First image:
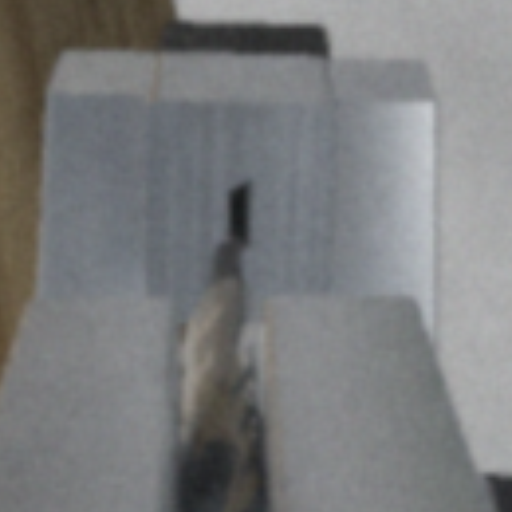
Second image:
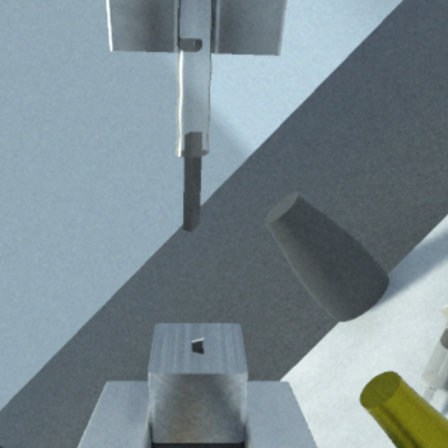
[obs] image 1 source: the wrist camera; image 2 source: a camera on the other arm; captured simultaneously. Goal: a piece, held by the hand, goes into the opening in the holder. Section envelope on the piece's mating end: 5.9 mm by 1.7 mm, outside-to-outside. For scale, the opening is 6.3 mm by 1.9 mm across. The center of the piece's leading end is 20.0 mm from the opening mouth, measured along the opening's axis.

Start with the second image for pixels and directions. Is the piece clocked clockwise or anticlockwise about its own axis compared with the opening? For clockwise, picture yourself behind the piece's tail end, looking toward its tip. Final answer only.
clockwise

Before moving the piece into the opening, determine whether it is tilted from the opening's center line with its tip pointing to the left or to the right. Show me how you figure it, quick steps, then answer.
Tip at x=190, y=227
30 mm back along its center line: x=195, y=28
If it were straight, that would be at x=189, y=28
The difference has a component of 5.6 px to the right
At about 6.77 px/mm, that's 5.6 / 6.77 = 0.8 mm
Its tail end leans asin(0.8 / 30) = 2° that way, so its tip points to the left
Final answer: left

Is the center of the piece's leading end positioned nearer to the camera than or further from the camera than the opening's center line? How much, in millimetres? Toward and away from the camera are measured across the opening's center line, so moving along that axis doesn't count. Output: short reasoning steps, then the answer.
The second image: tip at x=190, y=227, opening at x=197, y=346
The first image: tip at x=220, y=268, opening at x=238, y=215
Let g be the gap along the axis, d the offset away from the second image's camera, and s the offset to the right in the second image
s ≈ -1.1 mm
In the second image it looks 19.7 mm out along the axis: 0.91 g + 0.42 d = 19.7
In the first image it looks 4.0 mm out along the axis: 0.38 g - 0.93 d - 0.02 s = 4.0
Solving: g = 19.9 mm, d = 3.8 mm
Final answer: further, 3.8 mm

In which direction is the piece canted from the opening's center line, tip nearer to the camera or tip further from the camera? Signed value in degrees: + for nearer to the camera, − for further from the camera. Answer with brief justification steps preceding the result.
If it were straight, the piece would be seen about 76° from end-on
It's seen about 76° from end-on
Its tail end leans 76 - 76 = 0°
Final answer: 0
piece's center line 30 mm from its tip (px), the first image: x=223, y=463
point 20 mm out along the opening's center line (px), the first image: x=235, y=314
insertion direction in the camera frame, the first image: [0.03, -0.36, 0.93]
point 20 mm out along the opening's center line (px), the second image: x=197, y=233
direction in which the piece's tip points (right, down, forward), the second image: [-0.03, 0.91, 0.41]
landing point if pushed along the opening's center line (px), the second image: x=191, y=337
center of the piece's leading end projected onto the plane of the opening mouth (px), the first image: x=226, y=173

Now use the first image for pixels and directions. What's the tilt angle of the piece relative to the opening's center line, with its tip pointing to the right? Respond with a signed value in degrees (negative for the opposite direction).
-2

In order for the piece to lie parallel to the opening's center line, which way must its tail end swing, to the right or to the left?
left
